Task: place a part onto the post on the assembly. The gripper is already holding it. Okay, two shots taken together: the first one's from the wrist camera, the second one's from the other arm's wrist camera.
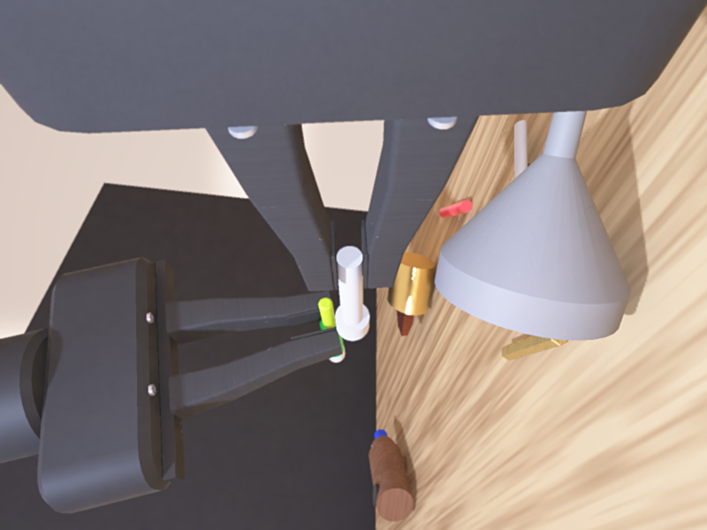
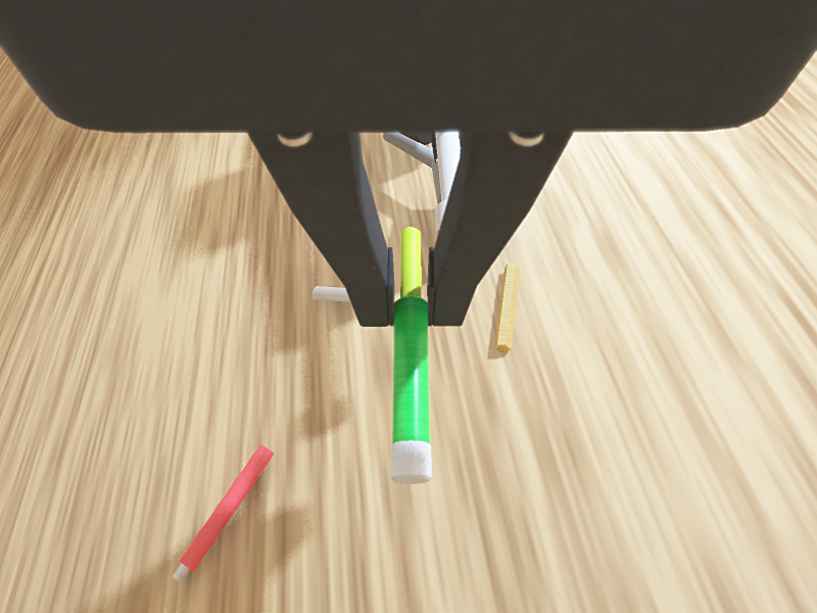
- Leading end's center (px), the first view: [352, 325]
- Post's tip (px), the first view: [325, 303]
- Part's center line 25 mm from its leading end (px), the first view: [351, 298]
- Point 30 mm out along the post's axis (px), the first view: [318, 272]
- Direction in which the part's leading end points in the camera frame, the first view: [0.01, 0.52, 0.85]
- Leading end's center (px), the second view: [457, 232]
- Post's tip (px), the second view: [410, 231]
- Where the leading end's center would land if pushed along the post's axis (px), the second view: [457, 247]
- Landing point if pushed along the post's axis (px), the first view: [353, 330]

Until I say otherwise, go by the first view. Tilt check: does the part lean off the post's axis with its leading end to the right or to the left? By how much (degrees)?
1 degree left

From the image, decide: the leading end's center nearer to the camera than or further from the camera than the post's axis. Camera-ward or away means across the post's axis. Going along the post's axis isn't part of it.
Nearer

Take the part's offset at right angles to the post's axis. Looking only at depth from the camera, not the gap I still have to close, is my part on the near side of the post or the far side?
It's on the near side.

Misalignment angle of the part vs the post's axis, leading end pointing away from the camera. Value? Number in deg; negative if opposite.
-2

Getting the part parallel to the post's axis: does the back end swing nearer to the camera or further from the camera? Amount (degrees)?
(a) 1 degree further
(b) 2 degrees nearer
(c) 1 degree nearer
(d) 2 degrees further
b
